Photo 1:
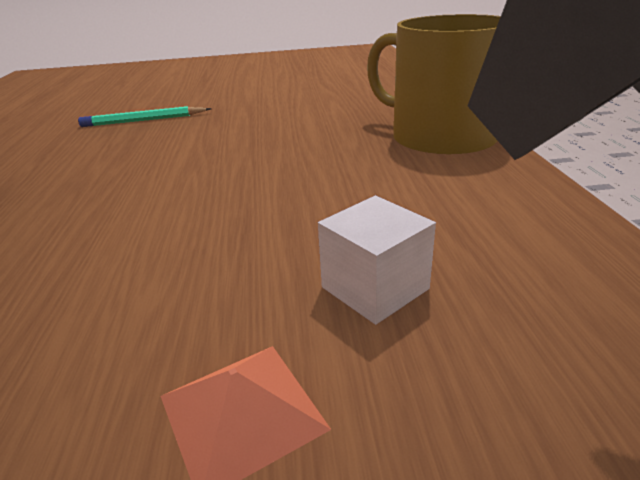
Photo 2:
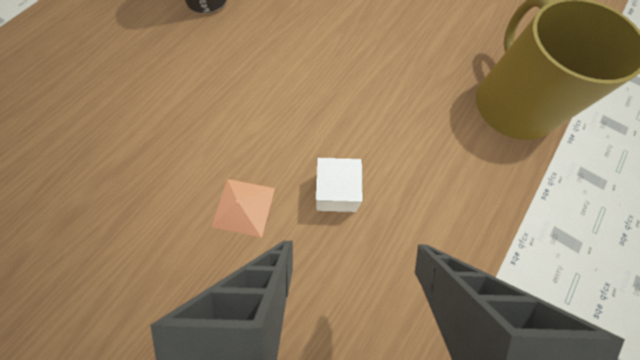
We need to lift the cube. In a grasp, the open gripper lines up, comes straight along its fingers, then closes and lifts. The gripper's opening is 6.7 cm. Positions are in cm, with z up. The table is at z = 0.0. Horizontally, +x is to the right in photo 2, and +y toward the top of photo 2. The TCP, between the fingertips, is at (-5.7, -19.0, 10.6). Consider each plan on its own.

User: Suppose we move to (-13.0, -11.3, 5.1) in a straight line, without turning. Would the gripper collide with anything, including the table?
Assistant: No.

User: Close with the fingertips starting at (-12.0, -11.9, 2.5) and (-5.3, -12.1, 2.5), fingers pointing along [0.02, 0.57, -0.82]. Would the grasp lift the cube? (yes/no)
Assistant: no

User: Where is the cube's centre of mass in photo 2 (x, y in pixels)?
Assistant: (338, 186)

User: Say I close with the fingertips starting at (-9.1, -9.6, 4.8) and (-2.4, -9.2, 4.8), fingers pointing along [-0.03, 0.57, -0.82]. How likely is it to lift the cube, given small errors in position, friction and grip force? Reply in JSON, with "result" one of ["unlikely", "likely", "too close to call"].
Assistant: {"result": "unlikely"}

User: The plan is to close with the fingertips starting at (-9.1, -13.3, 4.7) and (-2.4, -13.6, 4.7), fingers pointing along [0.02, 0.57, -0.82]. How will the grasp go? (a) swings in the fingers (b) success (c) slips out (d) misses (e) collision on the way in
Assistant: d

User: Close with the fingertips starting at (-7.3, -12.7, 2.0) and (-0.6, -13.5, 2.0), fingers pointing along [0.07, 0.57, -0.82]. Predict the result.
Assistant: A finger hits the cube on the way in.
